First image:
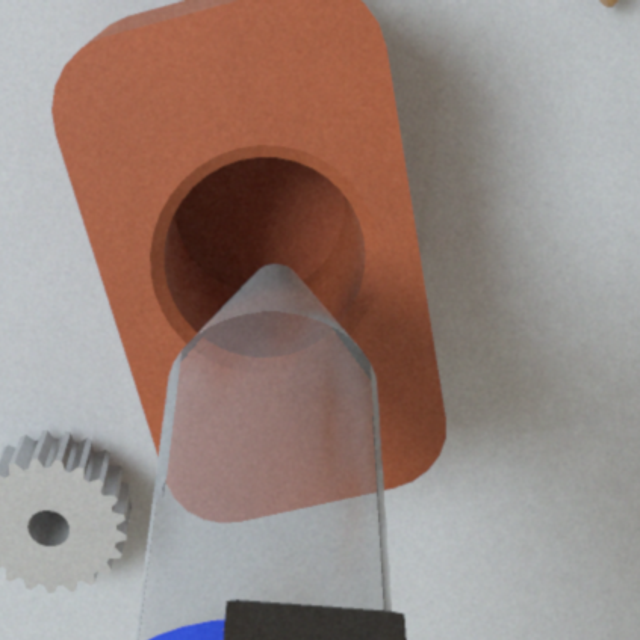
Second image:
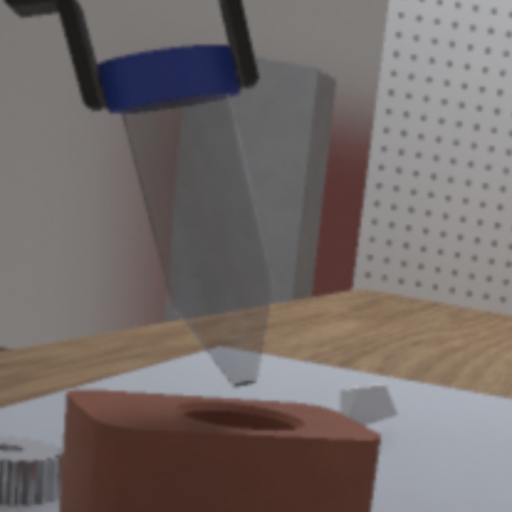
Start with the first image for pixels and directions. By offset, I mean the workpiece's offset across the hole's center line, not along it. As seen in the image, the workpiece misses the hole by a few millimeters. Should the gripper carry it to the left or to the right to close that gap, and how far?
To the left, 1.3 mm
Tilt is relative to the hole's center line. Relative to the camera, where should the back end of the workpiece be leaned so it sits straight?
Toward the camera
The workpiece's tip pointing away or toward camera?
toward
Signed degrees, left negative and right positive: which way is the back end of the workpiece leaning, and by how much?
-5°
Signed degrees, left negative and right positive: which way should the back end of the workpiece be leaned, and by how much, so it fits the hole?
+5°
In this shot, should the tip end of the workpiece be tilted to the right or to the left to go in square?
It should be tilted to the left.
